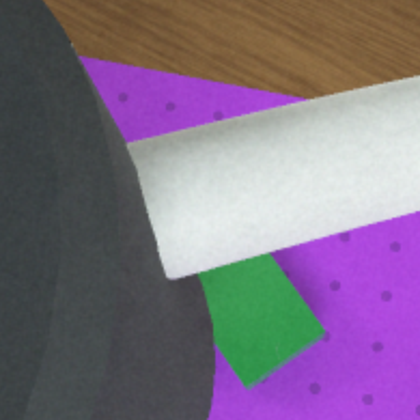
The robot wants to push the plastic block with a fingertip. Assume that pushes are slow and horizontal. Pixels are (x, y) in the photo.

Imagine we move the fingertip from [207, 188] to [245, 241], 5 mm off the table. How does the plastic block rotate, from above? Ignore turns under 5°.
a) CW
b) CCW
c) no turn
a

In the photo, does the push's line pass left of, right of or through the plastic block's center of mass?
Right of it

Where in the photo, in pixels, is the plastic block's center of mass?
[245, 304]

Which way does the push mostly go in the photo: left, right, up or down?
down
